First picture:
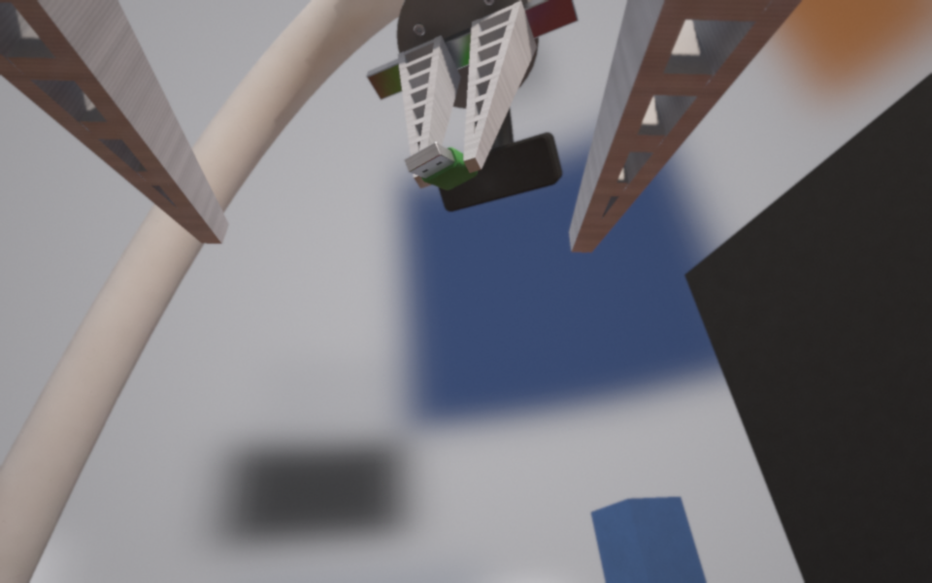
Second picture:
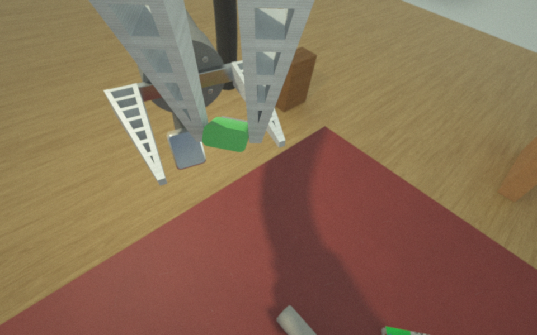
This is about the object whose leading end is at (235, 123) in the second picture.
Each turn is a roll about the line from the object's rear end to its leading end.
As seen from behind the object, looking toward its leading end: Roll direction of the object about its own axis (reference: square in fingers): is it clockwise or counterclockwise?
Clockwise
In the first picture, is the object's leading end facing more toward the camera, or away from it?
Toward
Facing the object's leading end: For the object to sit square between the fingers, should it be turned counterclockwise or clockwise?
Clockwise
